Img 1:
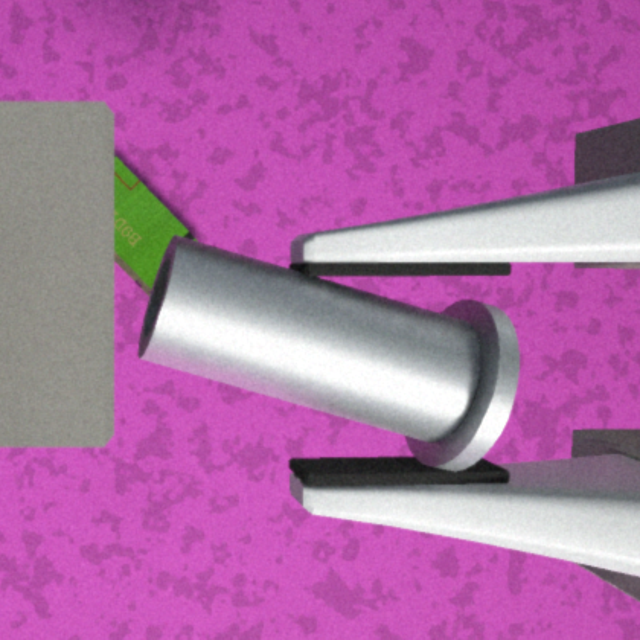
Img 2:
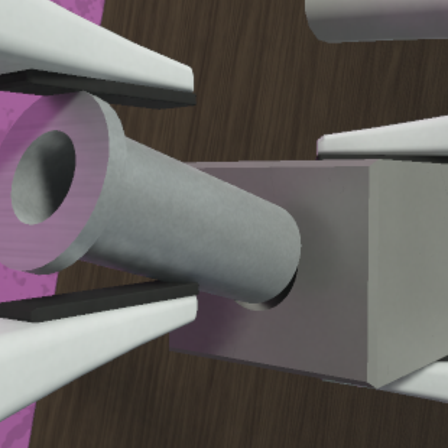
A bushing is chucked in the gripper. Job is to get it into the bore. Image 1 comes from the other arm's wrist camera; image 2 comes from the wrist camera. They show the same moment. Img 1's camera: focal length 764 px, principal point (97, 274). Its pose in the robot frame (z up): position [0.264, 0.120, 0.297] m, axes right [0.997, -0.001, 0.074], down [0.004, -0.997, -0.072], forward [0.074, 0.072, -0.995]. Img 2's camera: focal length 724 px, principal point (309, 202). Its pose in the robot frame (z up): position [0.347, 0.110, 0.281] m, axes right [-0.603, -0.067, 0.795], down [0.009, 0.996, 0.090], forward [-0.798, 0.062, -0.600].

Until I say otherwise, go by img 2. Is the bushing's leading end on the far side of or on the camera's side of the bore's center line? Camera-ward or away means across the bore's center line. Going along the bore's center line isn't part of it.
Camera's side
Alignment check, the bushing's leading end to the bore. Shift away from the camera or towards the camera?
Away
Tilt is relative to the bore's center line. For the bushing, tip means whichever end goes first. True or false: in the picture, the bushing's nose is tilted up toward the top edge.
False
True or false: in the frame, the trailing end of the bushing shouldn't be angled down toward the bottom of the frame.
False
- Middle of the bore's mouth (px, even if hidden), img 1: (108, 282)
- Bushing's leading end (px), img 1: (156, 296)
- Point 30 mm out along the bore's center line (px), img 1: (382, 282)
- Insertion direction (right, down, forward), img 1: [-1.00, 0.00, -0.02]
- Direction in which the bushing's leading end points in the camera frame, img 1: [-0.96, -0.28, -0.03]
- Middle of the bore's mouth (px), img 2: (255, 258)
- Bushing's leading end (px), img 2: (258, 252)
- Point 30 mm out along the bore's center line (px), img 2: (78, 281)
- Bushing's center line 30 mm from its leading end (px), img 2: (73, 187)
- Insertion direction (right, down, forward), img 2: [0.56, -0.01, 0.83]
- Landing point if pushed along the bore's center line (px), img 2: (280, 250)
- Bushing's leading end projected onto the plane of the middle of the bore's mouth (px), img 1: (109, 296)
